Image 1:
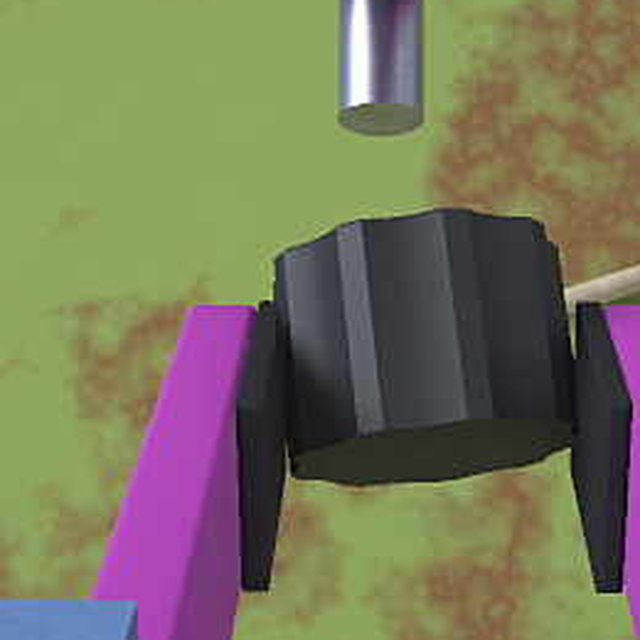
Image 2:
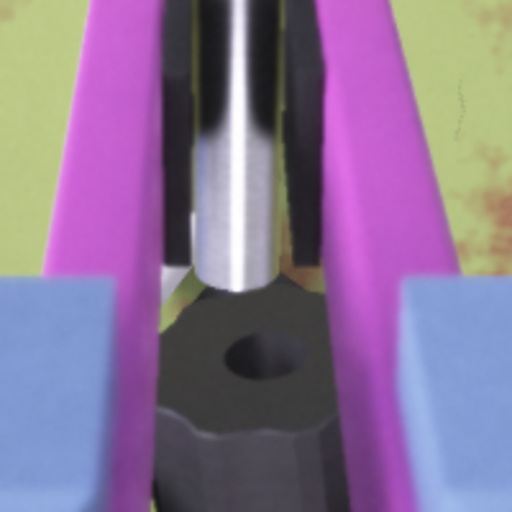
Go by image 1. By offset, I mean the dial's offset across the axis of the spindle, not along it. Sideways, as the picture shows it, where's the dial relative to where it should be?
Too far right
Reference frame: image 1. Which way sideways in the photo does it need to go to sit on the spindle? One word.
left
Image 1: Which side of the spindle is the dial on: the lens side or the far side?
the far side
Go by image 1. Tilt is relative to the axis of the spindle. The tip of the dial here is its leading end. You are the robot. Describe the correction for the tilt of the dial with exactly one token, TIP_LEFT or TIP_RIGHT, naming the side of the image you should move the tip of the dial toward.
TIP_RIGHT
